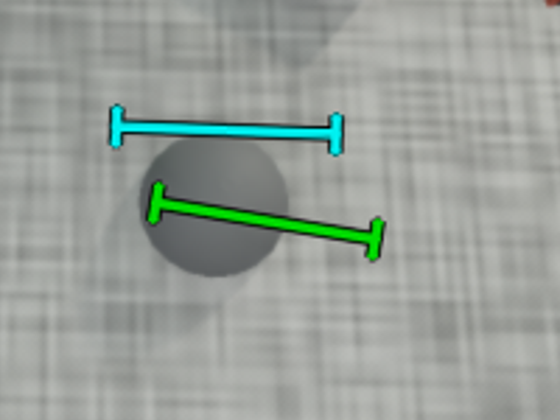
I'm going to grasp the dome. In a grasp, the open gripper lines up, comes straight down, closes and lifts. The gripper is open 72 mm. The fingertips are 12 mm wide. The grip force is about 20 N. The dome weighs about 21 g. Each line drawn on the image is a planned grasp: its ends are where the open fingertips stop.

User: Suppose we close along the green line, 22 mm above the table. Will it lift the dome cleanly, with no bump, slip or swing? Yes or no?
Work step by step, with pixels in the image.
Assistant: Open fingertips: (156, 202) and (375, 239)
Way in: clear.
The fingers overlap it by 4 mm from their tips.
They meet a corner or a slope.
That's too steep for friction to hold.
Answer: No
